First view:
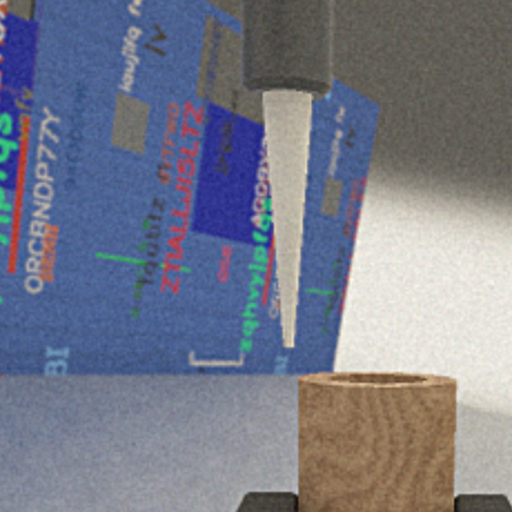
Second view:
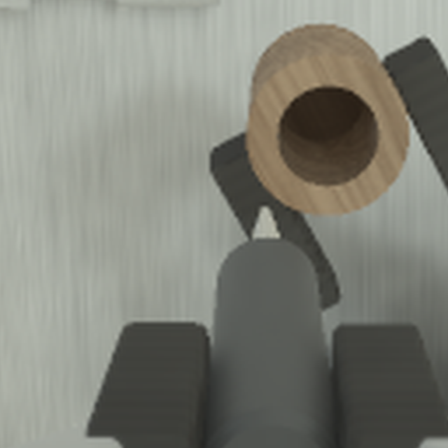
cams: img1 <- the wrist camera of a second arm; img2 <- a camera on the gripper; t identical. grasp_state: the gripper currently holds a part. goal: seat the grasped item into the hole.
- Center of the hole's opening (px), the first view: x=377, y=378
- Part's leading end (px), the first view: x=288, y=346
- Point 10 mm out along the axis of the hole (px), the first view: x=378, y=305
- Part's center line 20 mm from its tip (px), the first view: x=287, y=190
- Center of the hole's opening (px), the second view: x=328, y=136
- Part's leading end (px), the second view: x=265, y=211
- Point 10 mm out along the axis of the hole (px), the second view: x=331, y=151
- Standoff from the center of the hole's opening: 4.5 mm
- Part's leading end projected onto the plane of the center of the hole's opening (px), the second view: x=265, y=203
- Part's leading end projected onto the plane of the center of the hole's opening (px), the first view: x=289, y=380

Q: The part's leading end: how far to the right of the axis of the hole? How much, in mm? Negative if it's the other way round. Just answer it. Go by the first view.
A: -12.1

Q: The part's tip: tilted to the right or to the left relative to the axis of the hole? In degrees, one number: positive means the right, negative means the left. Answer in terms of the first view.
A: -0.3

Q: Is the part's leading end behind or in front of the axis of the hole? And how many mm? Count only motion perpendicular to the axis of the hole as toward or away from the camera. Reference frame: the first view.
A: In front, 3.6 mm

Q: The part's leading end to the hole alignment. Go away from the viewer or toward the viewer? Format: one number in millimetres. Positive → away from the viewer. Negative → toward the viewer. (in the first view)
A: 3.6
